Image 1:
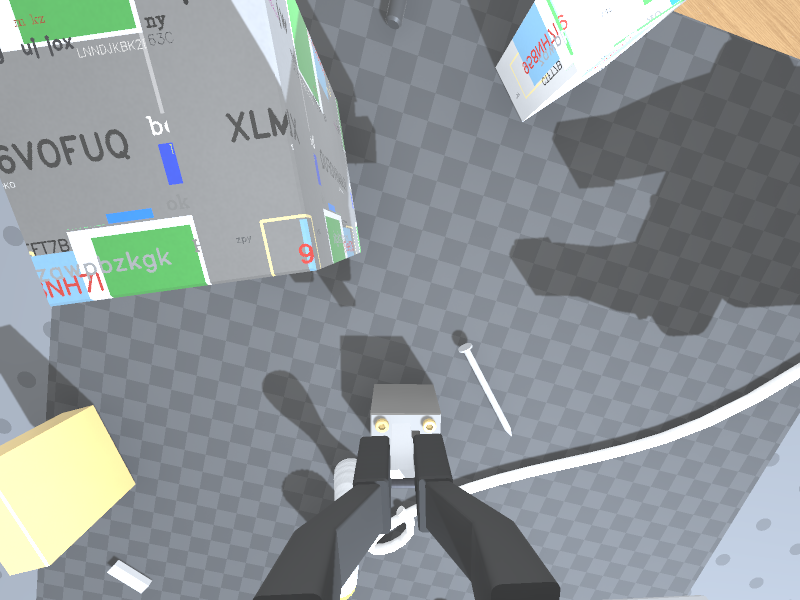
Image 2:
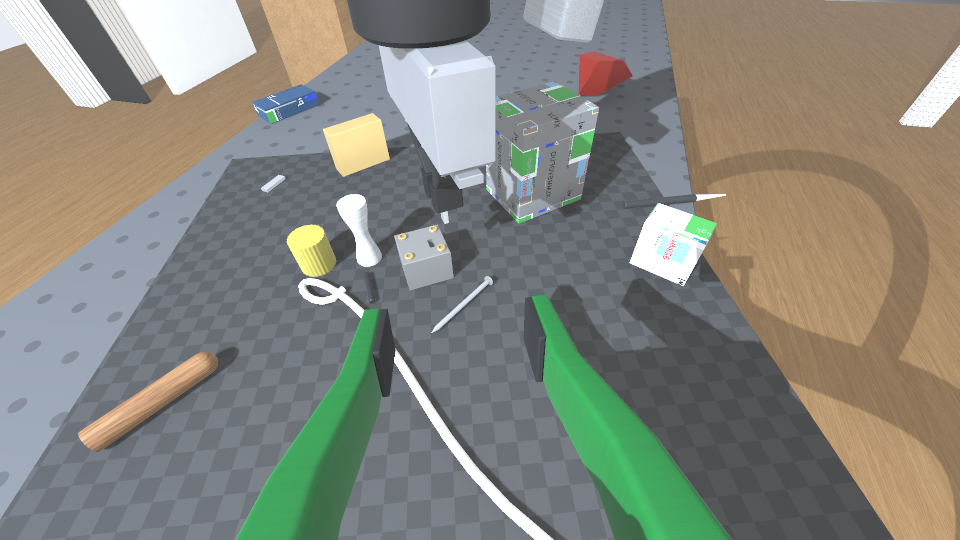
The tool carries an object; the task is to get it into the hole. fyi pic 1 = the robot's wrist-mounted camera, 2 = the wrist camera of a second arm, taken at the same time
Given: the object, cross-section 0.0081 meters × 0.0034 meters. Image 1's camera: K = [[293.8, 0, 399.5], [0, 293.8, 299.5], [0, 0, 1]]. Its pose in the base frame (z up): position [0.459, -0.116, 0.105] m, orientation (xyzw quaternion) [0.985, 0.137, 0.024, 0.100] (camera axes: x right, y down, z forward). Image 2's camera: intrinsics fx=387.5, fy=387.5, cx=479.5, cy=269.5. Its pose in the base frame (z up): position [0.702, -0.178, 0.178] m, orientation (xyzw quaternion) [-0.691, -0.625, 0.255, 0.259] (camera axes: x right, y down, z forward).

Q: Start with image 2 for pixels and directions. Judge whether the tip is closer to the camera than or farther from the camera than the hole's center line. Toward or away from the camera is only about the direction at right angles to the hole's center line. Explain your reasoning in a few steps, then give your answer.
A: Image 2: tip at [445, 220], hole at [431, 243]
Image 1: tip at [400, 427], hole at [410, 434]
Let g be the gap along the axis, d the offset away from image 2's camera, and s the offset to the right in image 2
s ≈ 12.4 mm
In image 2 it looks 14.9 mm out along the axis: 0.73 g + 0.68 d - 0.02 s = 14.9
In image 1 it looks -3.8 mm across the axis (right is positive): -0.96 d + 0.28 s = -3.8
Solving: g = 13.7 mm, d = 7.6 mm
Answer: Farther
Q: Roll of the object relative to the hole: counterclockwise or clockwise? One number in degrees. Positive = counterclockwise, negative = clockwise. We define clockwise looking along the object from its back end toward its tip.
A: 3
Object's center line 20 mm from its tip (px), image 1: [402, 463]
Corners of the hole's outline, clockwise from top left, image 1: [401, 430], [420, 430], [420, 438], [401, 438]
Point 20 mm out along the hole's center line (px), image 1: [413, 466]
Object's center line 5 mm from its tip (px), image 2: [444, 214]
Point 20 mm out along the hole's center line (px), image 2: [427, 222]
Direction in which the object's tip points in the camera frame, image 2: [0.03, 0.68, 0.74]
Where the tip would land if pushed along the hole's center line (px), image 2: [446, 234]
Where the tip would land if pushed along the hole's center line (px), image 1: [400, 408]
